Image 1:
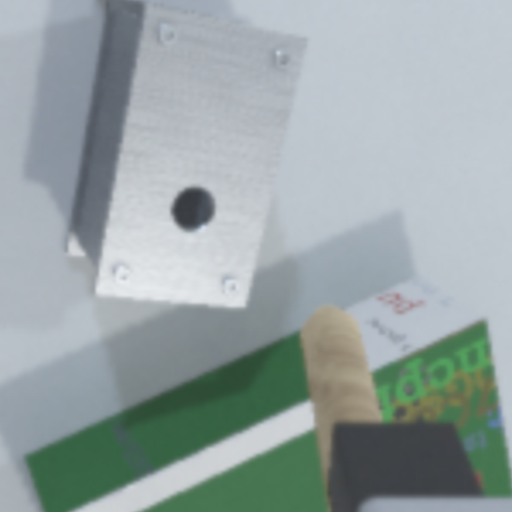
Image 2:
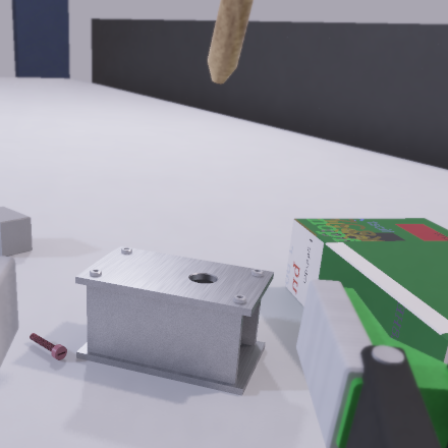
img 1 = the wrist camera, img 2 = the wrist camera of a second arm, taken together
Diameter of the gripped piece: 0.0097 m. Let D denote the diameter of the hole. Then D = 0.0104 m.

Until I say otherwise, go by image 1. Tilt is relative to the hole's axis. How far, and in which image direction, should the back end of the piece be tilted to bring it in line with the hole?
19.4° to the right

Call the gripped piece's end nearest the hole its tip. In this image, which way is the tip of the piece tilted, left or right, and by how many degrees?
Right, 19.4 degrees

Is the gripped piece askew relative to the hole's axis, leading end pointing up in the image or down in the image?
up

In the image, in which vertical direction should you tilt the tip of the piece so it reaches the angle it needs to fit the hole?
Down
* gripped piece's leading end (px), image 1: (326,315)
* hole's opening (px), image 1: (193,209)
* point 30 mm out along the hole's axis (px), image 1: (240,246)
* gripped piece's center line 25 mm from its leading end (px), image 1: (344,403)
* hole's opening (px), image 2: (203,278)
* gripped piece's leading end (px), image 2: (218,80)
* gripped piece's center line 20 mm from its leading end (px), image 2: (232,18)
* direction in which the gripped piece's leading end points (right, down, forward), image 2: [-0.18, 0.71, 0.68]
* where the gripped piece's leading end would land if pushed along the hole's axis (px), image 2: (203,278)
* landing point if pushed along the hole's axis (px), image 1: (193,209)

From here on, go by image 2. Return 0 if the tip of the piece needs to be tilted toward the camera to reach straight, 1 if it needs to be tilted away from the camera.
0
